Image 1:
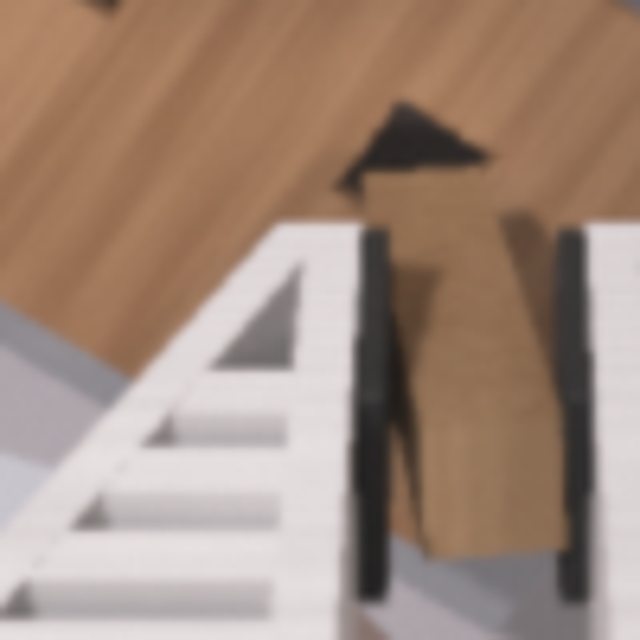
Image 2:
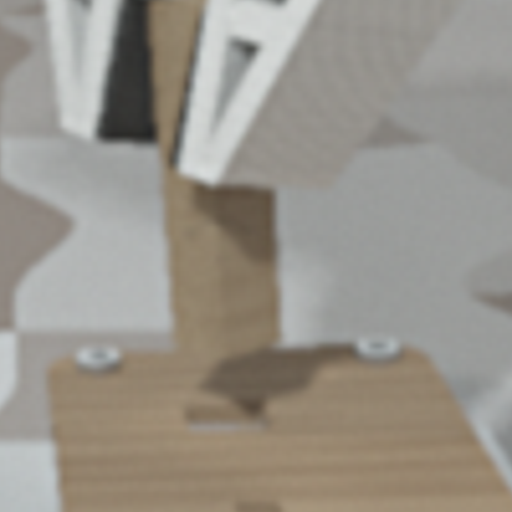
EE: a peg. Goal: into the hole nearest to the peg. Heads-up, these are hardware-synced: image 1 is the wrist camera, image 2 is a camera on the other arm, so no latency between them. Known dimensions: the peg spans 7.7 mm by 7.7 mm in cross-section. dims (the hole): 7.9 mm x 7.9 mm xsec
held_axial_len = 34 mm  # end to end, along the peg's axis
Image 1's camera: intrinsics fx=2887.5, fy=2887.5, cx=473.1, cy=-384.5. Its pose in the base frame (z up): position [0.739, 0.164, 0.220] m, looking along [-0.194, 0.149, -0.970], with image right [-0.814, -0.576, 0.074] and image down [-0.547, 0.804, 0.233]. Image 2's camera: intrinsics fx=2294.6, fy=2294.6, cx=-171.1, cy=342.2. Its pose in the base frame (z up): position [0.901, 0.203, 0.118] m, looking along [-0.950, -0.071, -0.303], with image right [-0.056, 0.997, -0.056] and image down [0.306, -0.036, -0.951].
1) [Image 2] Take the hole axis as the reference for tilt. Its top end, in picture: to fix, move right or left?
right
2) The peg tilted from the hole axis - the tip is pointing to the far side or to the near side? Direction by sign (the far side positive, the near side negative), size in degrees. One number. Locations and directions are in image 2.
-2
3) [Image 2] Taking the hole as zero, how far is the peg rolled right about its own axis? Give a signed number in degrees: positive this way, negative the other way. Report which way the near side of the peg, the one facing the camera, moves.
36
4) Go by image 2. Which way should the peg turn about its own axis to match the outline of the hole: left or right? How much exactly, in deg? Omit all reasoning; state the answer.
36° left
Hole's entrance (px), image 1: [416, 177]
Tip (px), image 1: [422, 225]
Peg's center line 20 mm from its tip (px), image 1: [460, 367]
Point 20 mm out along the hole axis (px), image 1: [434, 315]
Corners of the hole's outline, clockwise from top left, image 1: [402, 102], [497, 162], [430, 251], [335, 192]
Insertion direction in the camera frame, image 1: [-0.07, -0.23, 0.97]
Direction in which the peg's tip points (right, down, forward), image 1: [-0.13, -0.21, 0.97]
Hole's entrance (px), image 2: [227, 414]
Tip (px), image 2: [227, 343]
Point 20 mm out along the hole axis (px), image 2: [226, 220]
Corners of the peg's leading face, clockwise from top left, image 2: [172, 345], [230, 327], [283, 341], [224, 359]
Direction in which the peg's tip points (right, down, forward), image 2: [0.10, 0.96, 0.27]
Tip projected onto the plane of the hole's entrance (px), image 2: [227, 414]
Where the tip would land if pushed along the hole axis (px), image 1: [416, 177]
